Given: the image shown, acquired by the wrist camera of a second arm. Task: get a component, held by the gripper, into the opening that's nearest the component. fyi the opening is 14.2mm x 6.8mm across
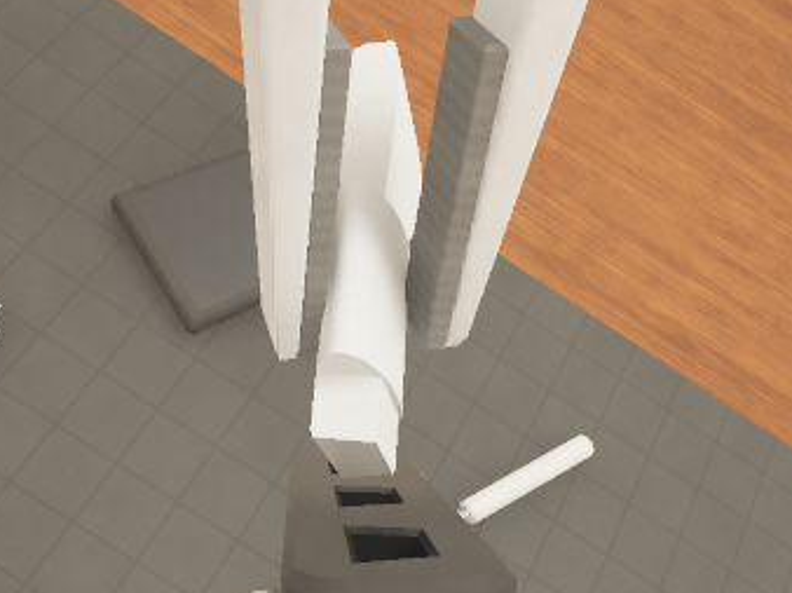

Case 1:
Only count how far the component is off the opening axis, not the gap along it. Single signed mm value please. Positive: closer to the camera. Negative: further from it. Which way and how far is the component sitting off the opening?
-3.8
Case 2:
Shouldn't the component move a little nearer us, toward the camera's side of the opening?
Yes
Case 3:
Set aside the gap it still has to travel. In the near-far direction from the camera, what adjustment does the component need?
Move it nearer the camera.
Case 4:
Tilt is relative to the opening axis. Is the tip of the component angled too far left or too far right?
Too far left
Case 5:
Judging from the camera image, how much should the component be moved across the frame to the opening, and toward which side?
3.2 mm toward the right
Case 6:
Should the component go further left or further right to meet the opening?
right
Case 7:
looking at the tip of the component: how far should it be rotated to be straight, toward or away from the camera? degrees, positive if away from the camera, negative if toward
+26°
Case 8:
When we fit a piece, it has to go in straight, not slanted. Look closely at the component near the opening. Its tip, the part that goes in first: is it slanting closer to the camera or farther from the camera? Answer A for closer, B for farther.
A
